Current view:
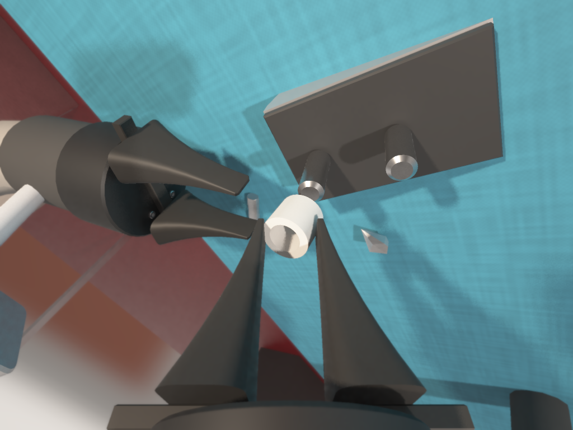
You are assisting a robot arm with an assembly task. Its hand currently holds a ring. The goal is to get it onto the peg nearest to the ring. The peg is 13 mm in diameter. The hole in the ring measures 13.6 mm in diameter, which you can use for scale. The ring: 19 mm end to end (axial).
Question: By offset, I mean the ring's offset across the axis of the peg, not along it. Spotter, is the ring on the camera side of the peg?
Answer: No

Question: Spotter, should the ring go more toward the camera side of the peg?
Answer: Yes

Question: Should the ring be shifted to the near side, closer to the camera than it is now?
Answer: Yes

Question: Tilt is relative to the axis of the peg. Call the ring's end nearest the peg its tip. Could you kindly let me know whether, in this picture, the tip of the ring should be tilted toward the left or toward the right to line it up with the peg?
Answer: The tip should be tilted toward the left.

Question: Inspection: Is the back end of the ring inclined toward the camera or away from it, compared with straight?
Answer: The back end is inclined 3° toward the camera.

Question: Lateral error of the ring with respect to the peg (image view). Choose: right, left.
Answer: Left
